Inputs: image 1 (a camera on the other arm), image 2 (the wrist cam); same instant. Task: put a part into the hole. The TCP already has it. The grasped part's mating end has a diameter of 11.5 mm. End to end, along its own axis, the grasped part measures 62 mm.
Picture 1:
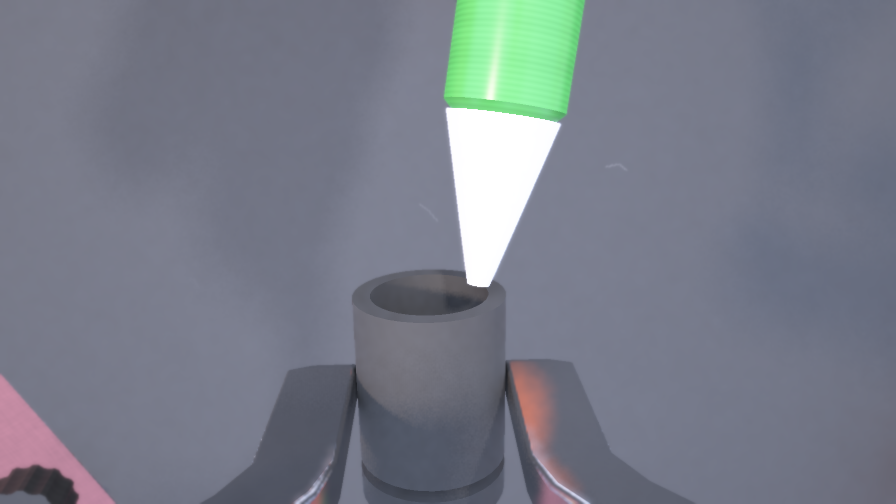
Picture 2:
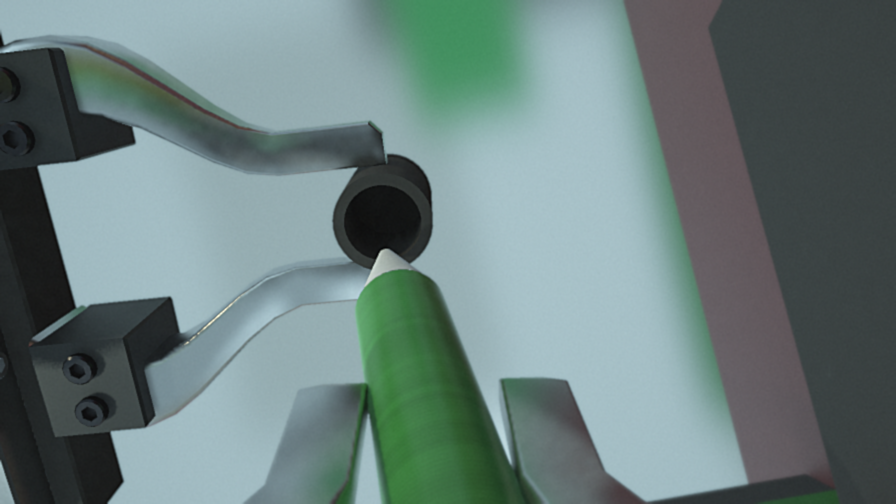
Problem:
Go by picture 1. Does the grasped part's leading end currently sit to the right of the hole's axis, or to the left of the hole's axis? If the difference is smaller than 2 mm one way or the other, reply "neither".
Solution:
right
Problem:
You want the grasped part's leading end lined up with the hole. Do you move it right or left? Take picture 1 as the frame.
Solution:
left
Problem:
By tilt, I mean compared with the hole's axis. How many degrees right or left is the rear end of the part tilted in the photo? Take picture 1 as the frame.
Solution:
8.8° right.
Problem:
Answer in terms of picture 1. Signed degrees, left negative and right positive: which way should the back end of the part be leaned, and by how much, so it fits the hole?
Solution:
-8.8°
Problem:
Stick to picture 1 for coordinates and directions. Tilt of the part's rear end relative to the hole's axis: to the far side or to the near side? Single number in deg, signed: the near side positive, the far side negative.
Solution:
-8.6
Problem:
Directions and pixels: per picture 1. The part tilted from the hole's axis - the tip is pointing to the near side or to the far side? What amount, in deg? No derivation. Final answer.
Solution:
near side, 8.6°
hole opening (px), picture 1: [429, 293]
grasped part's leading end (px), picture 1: [478, 284]
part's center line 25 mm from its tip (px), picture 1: [515, 37]
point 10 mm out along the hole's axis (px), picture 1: [427, 199]
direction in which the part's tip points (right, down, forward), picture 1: [-0.14, 0.98, 0.14]
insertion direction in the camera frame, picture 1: [0.01, 0.96, 0.29]
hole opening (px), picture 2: [382, 223]
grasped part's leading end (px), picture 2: [386, 255]
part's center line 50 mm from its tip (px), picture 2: [443, 472]
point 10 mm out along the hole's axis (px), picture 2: [378, 239]
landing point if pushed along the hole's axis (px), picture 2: [386, 254]
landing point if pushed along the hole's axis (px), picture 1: [478, 292]
